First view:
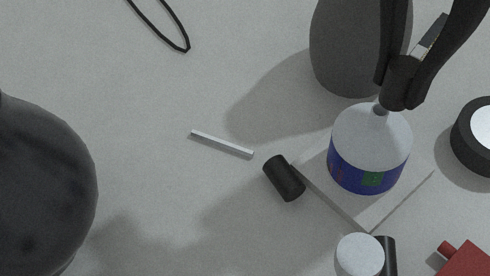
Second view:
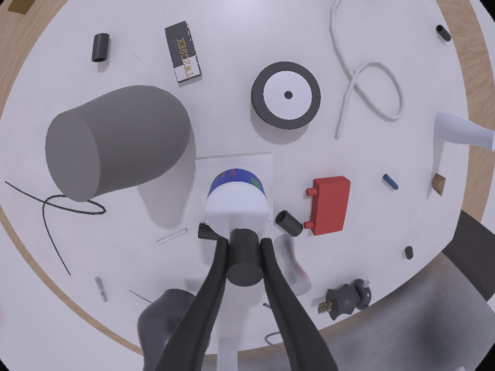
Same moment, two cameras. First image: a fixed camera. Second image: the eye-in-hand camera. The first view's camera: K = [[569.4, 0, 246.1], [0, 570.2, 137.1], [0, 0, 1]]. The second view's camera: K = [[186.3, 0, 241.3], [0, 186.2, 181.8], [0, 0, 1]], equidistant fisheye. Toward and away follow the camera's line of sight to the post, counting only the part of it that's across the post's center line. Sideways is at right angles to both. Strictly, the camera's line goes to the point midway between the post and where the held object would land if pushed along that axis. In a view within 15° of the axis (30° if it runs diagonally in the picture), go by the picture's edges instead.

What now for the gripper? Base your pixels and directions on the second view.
Tilt the grasped part's back end 3 degrees away from the camera, pivoting on its leading end. Shift the grasped part 3.9 mm left and 3.1 mm away from the camera. Then push it straight on.

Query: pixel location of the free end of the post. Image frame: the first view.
[380, 110]

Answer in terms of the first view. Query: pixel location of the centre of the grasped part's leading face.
[393, 100]

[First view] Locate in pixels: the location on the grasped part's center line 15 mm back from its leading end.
[399, 81]

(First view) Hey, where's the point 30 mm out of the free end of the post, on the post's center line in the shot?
[391, 74]

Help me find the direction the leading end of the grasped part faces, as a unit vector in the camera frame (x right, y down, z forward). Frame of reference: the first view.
[-0.01, 0.60, 0.80]

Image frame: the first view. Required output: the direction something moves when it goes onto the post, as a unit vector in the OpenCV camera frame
[0.01, 0.56, 0.83]

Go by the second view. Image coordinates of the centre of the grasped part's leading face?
[244, 240]

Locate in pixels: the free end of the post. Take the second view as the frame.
[237, 234]

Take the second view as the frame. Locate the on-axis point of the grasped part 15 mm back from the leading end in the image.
[244, 258]

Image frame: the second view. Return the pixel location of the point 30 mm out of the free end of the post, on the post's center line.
[237, 272]

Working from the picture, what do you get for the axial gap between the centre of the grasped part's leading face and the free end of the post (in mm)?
9.7

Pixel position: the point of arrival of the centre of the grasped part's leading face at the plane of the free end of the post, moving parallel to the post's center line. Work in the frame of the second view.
[243, 229]

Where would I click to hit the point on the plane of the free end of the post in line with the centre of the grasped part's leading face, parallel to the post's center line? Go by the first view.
[389, 111]
